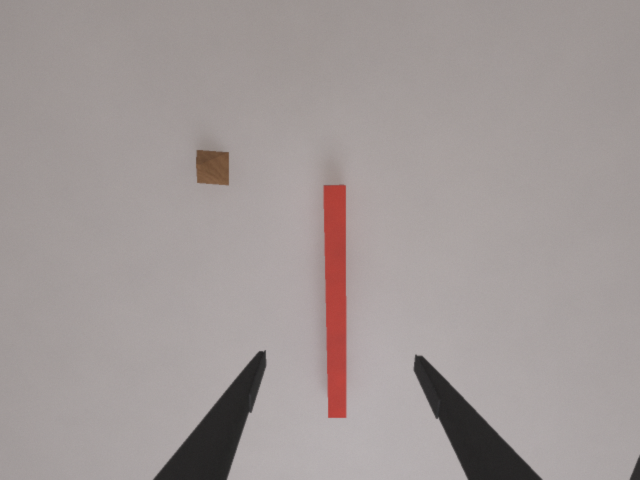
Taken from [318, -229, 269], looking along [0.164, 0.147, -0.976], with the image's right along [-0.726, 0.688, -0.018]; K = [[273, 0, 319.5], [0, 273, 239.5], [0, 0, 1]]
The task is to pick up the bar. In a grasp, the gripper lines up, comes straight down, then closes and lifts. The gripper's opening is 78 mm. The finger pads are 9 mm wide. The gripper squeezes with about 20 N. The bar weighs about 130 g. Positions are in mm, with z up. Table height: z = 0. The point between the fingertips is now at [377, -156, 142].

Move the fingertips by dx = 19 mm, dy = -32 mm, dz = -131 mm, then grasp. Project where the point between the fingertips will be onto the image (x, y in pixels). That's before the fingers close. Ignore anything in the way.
[297, 264]

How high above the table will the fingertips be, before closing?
11 mm

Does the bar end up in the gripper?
No.
